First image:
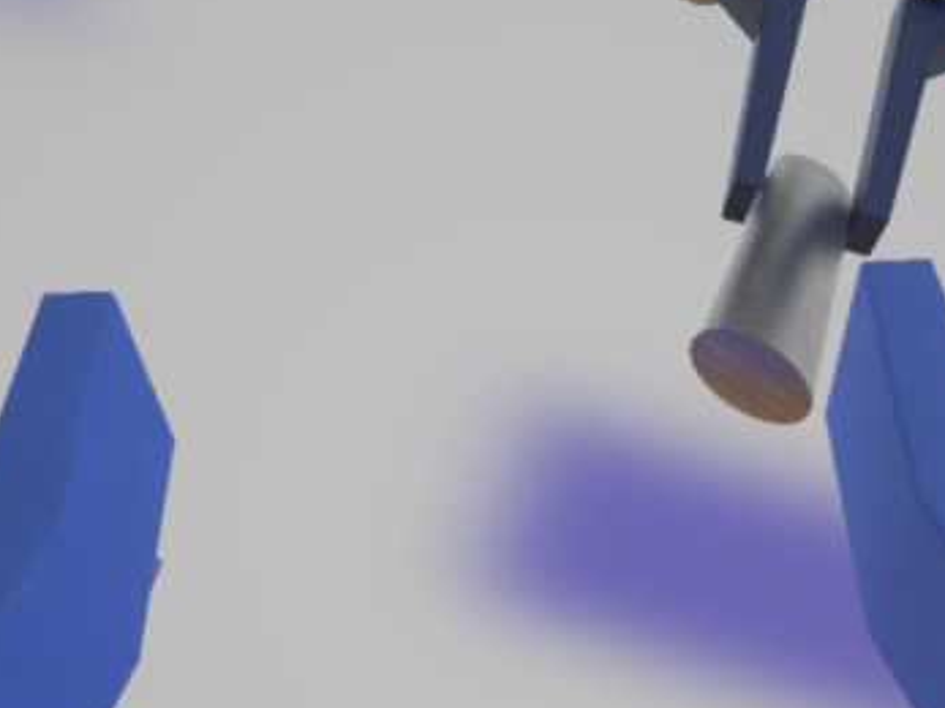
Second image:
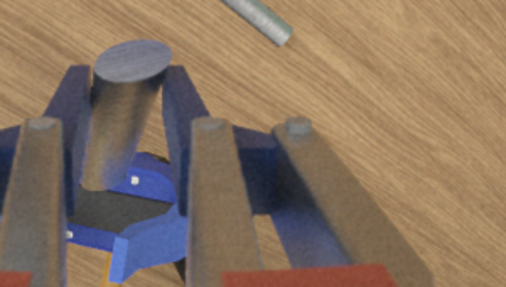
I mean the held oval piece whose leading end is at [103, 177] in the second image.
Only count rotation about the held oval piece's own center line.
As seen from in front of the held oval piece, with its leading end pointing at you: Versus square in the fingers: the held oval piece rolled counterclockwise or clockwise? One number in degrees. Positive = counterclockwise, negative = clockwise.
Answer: -17.7
